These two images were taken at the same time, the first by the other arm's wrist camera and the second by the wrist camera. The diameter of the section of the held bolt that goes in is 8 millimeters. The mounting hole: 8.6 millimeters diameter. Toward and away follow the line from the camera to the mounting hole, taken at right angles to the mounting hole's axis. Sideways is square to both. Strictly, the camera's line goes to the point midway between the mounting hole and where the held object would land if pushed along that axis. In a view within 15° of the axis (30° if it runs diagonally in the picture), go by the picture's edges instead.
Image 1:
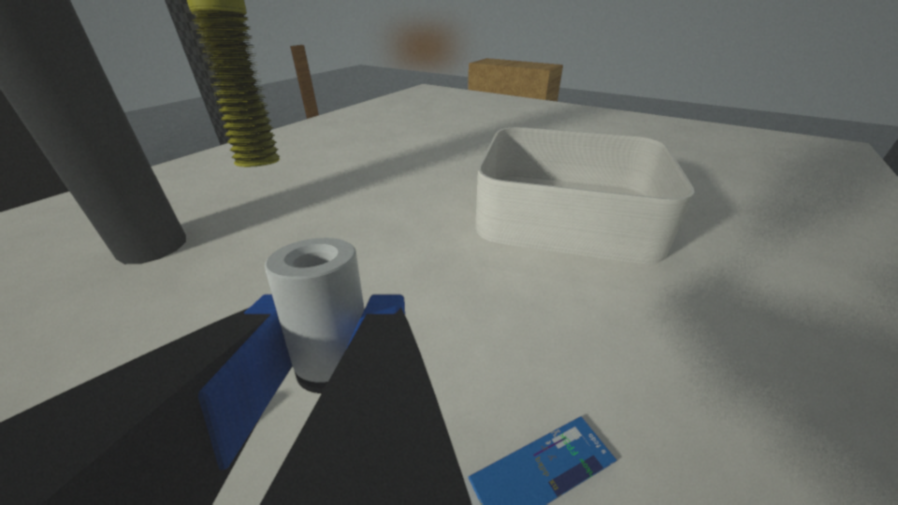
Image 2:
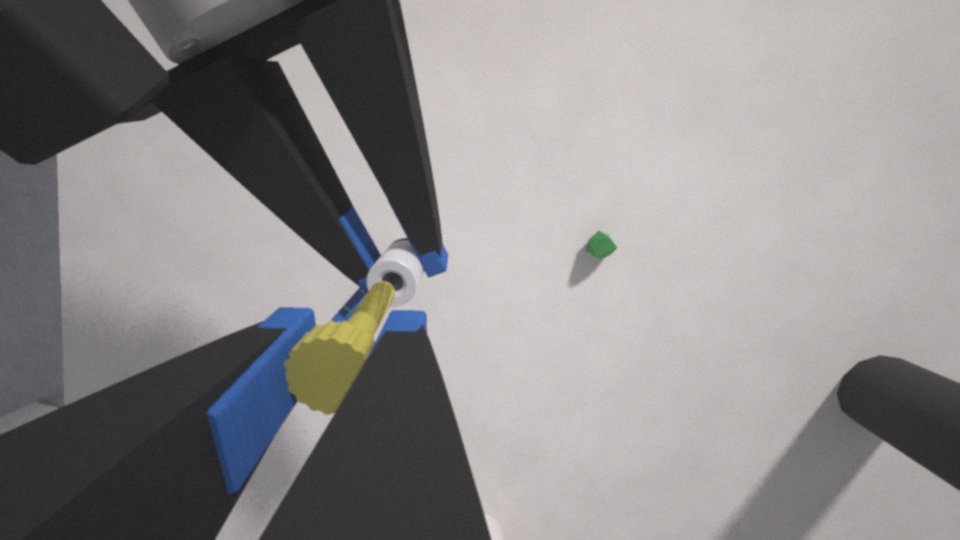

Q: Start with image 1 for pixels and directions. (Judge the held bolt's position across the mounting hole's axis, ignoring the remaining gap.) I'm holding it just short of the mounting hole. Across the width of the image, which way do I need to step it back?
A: To the right.
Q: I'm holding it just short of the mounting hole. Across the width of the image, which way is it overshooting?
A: To the left.
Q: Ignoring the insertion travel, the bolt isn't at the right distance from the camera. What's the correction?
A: Move it farther from the camera.
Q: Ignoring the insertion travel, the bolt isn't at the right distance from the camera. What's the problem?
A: It's too close to the camera.
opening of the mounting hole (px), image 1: [311, 255]
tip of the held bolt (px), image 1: [257, 162]
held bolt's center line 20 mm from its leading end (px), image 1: [225, 36]
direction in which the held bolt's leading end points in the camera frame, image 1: [0.01, 0.89, 0.46]
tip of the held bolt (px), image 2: [383, 291]
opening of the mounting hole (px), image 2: [391, 283]
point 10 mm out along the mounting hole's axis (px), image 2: [385, 294]
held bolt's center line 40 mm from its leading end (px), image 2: [341, 359]
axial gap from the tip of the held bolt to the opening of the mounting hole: 21.6 mm
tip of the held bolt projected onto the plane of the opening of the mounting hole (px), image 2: [397, 269]
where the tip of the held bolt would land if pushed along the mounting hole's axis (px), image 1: [283, 264]
